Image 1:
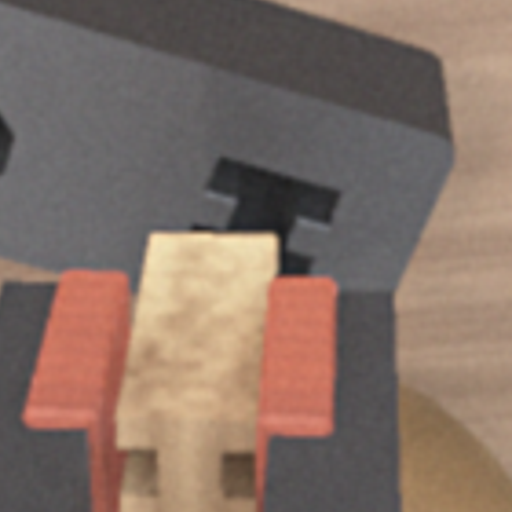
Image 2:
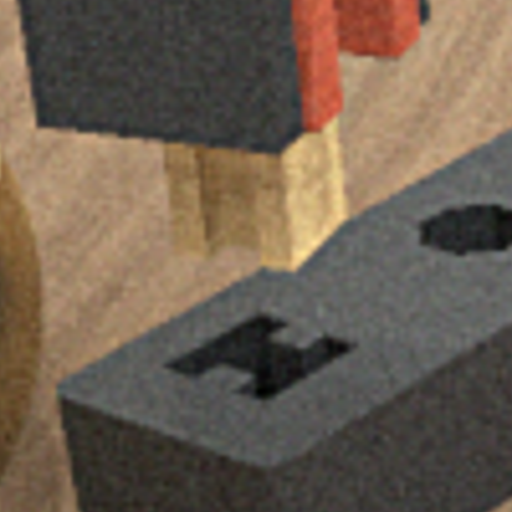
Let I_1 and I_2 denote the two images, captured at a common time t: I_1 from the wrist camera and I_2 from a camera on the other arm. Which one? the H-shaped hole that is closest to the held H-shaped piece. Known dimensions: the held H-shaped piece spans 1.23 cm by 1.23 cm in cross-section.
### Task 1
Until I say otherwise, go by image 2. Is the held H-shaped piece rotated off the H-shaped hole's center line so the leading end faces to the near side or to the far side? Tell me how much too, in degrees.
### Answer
near side, 1°
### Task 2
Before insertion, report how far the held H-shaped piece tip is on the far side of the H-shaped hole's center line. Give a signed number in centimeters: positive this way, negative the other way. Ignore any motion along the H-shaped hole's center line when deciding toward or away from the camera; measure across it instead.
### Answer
0.4
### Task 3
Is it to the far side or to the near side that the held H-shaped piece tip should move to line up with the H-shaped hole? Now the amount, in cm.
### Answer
near side, 0.4 cm
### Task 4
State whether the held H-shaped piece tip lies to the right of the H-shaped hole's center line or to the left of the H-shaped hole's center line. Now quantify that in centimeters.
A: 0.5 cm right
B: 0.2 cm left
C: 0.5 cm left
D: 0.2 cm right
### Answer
D
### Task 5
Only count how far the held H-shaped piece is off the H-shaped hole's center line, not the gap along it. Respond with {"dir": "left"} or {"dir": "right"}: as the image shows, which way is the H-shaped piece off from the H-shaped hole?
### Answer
{"dir": "right"}
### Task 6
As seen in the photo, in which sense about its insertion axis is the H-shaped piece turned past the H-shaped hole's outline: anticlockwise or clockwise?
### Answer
anticlockwise
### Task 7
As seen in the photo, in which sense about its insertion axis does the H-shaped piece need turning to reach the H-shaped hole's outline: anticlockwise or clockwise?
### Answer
clockwise
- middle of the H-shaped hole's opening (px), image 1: (261, 226)
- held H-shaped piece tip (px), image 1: (214, 286)
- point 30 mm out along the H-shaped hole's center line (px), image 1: (252, 408)
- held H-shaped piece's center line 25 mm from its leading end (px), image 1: (193, 448)
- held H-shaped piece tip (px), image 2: (262, 237)
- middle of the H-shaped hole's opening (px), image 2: (260, 354)
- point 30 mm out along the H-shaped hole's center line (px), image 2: (218, 62)
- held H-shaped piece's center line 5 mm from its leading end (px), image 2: (256, 188)
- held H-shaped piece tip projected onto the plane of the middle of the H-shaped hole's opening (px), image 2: (275, 333)
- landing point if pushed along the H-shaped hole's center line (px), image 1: (219, 228)
